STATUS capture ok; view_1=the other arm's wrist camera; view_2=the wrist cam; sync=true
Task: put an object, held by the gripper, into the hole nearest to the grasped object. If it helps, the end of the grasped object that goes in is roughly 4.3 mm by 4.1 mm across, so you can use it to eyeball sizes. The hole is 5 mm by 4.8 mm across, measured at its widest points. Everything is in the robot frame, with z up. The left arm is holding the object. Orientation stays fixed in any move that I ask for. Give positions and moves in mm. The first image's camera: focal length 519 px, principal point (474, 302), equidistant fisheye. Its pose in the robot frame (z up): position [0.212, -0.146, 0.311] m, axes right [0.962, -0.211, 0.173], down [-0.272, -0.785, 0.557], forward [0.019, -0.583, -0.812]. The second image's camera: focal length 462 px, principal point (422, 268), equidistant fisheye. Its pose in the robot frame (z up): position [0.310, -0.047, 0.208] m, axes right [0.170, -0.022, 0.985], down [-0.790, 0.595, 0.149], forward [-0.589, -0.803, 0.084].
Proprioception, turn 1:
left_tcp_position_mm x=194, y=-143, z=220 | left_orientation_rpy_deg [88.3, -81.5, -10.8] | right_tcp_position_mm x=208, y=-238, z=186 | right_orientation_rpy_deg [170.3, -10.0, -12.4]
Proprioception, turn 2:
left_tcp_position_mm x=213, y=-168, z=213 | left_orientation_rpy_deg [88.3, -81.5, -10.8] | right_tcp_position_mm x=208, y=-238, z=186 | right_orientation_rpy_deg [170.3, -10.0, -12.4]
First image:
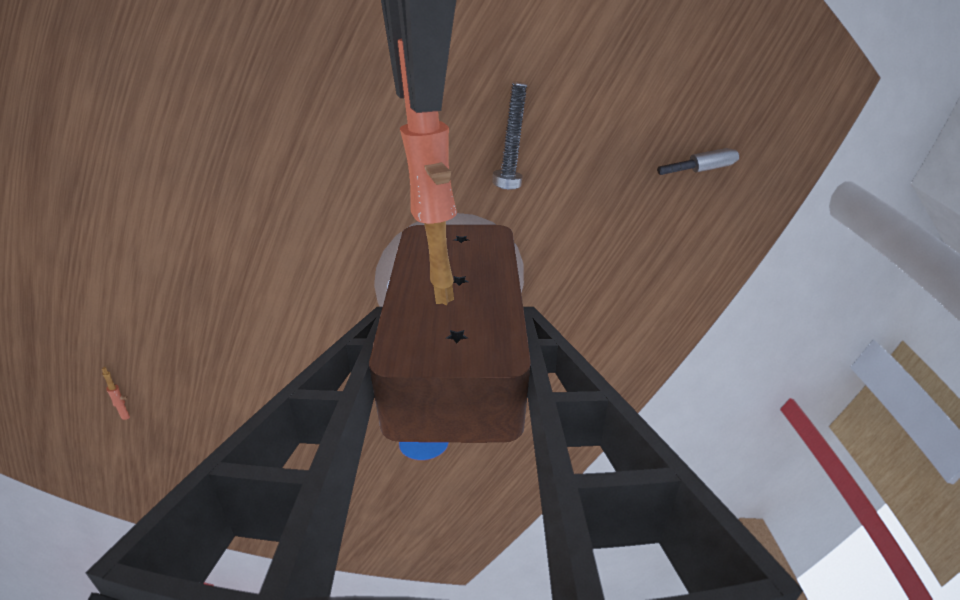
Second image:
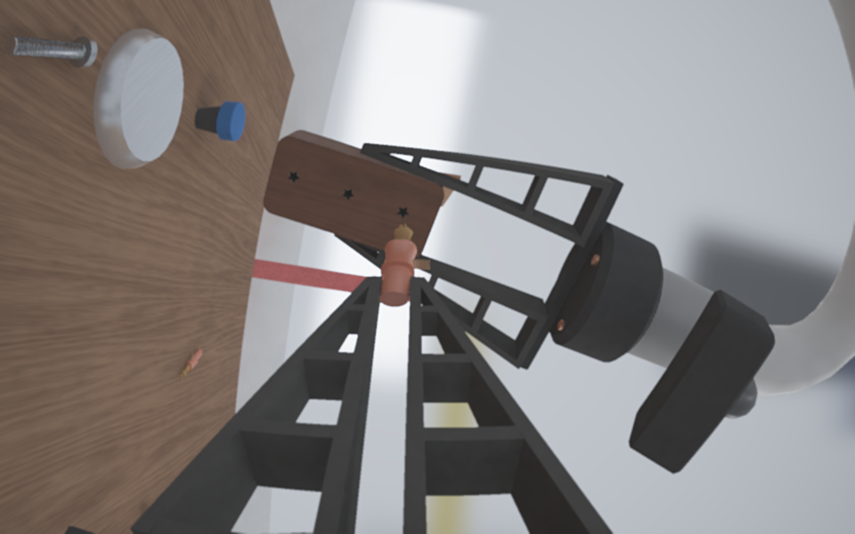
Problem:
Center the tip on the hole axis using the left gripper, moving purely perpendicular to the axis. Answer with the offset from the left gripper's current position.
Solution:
x=3, y=-1, z=-1
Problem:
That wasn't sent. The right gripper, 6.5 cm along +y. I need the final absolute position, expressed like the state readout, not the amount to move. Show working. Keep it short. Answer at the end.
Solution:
Now at x=208, y=-238, z=186
Move by x=0, y=65, z=0
x: 208 + 0 = 208
y: -238 + 65 = -173
z: 186 + 0 = 186
So: x=208, y=-173, z=186
